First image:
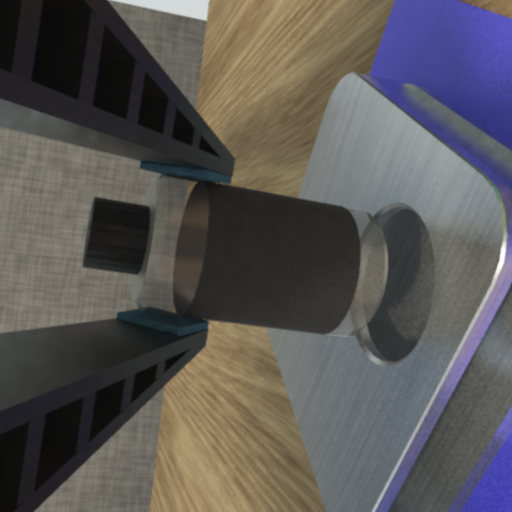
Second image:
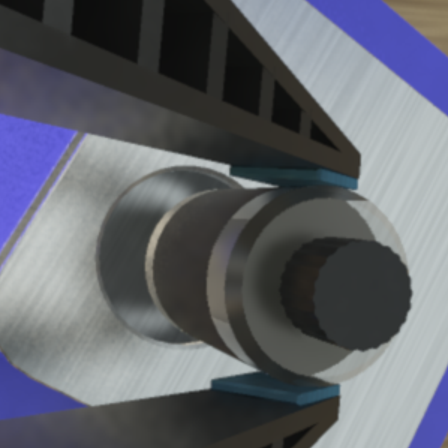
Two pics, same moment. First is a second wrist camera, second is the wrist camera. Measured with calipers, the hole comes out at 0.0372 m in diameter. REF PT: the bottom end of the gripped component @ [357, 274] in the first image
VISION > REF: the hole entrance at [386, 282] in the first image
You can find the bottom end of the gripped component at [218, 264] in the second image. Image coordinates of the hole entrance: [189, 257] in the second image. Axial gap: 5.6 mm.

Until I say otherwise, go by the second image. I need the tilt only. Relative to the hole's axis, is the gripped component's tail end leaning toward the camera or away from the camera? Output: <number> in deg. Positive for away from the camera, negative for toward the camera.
-1

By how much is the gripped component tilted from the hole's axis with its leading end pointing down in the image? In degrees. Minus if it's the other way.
-2

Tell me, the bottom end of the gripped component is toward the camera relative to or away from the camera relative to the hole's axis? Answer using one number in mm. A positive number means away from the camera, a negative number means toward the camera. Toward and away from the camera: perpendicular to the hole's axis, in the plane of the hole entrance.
4.4
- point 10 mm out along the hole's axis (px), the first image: [348, 278]
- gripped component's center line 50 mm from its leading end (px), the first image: [157, 242]
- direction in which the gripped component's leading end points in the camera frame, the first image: [0.95, 0.16, 0.25]
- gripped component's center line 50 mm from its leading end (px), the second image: [318, 286]
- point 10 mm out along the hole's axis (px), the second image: [205, 259]
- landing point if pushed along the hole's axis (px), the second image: [209, 263]
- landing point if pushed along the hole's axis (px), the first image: [378, 276]

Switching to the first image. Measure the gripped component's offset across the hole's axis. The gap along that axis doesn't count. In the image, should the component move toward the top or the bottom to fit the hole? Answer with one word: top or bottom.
bottom
